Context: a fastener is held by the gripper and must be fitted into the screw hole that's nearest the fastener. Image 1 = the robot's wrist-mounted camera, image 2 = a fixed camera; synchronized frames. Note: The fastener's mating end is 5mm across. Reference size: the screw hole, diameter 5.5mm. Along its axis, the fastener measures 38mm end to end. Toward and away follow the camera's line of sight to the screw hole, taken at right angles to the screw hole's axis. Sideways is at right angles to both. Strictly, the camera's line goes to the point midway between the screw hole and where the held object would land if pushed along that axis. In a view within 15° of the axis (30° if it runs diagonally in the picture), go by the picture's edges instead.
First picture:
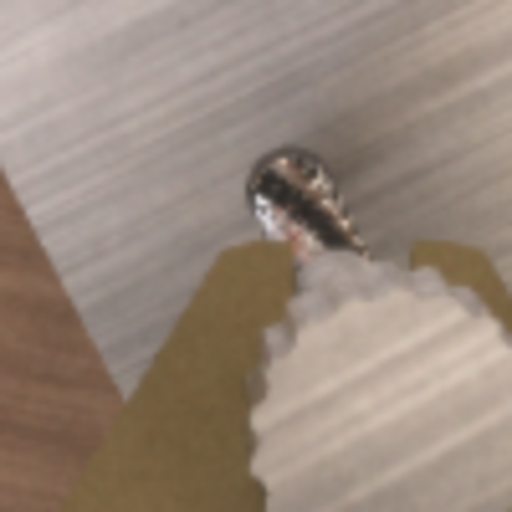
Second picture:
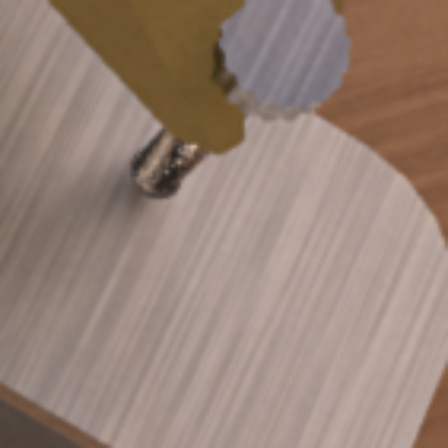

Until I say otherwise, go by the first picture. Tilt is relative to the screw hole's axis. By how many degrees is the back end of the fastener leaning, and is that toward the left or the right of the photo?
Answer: 8°, toward the right.
